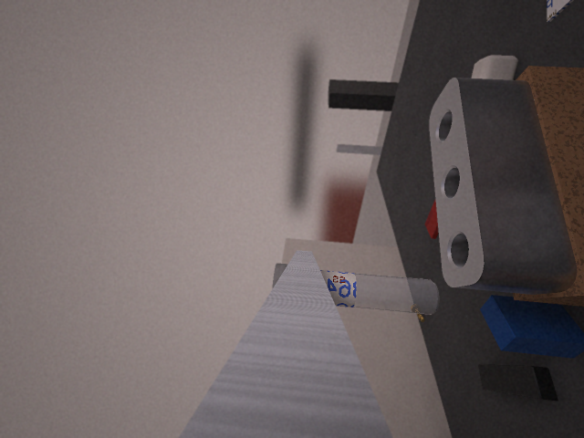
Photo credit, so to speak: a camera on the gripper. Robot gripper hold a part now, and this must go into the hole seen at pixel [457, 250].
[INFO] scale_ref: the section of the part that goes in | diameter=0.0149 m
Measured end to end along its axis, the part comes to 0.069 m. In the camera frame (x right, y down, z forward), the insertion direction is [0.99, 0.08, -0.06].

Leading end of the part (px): (431,297)
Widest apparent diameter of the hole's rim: 33 px
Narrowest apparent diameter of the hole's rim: 19 px
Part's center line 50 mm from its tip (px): (317,286)
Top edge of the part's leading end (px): (431,281)
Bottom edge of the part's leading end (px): (431,312)
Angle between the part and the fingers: 90°
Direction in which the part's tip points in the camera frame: [1.00, 0.08, -0.06]
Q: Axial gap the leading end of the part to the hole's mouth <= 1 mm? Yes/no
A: No
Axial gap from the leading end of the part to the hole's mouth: 17.1 mm
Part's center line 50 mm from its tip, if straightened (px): (317,286)
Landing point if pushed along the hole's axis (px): (472,300)
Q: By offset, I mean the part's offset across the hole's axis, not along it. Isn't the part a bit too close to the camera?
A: Yes
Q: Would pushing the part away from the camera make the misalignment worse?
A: No
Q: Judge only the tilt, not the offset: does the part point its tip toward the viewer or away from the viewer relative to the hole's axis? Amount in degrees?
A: 0°
